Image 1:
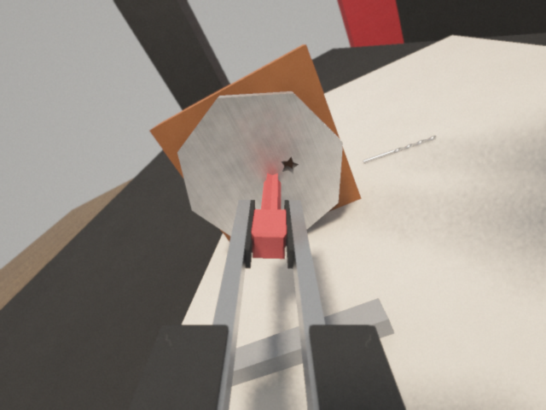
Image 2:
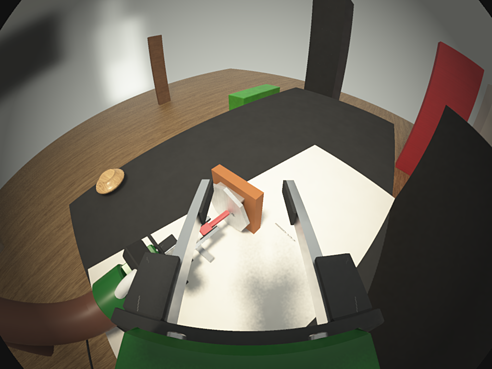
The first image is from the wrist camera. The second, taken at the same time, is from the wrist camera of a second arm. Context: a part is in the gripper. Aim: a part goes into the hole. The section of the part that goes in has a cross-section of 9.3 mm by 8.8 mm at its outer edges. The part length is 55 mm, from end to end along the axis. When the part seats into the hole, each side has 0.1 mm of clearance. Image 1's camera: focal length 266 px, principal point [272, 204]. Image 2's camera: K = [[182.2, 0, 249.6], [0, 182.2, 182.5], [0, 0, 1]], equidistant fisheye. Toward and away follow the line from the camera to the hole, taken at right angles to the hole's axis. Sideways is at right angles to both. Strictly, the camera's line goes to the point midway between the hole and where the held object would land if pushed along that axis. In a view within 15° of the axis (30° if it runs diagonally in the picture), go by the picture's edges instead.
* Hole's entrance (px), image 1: [289, 165]
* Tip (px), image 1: [272, 179]
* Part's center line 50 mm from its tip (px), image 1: [269, 238]
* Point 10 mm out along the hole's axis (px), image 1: [290, 173]
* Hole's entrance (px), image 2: [233, 214]
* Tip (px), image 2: [227, 212]
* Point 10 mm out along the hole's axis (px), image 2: [228, 218]
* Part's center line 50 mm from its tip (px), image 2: [203, 230]
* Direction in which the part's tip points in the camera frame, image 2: [0.69, -0.50, 0.52]
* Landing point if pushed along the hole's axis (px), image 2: [228, 212]
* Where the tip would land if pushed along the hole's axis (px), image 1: [272, 179]
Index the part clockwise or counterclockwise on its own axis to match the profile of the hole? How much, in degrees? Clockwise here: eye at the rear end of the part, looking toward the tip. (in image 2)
Counterclockwise, 26°
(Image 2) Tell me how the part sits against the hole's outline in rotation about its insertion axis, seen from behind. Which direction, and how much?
Clockwise, 26 degrees
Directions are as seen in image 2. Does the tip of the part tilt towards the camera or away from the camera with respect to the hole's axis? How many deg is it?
Towards, 1°
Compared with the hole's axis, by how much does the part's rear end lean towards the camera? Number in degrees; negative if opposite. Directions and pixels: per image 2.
-1
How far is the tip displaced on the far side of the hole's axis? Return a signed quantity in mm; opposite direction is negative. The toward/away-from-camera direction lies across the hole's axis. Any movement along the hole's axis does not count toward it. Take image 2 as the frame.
8.7
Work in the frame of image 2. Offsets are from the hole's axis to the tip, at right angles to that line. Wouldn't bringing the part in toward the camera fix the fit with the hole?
Yes
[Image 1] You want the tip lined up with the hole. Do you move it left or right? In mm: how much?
Right, 9.6 mm
